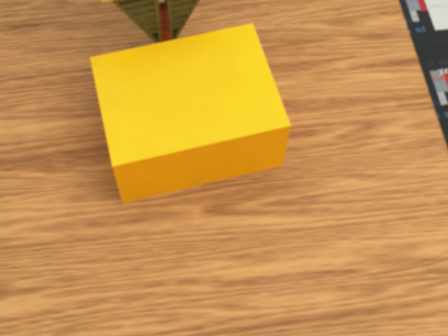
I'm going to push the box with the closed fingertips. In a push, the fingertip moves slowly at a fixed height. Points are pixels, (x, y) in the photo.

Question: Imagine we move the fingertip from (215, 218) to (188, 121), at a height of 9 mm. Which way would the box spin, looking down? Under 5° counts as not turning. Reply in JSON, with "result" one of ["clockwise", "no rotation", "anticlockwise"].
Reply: {"result": "no rotation"}
